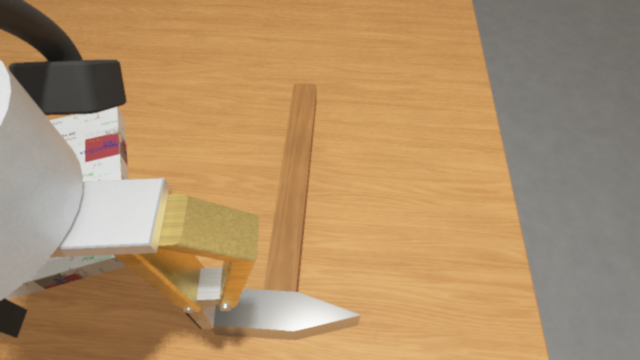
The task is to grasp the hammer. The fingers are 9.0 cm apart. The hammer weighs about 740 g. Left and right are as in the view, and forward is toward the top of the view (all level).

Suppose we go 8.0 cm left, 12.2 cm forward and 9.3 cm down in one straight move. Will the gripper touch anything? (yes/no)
no
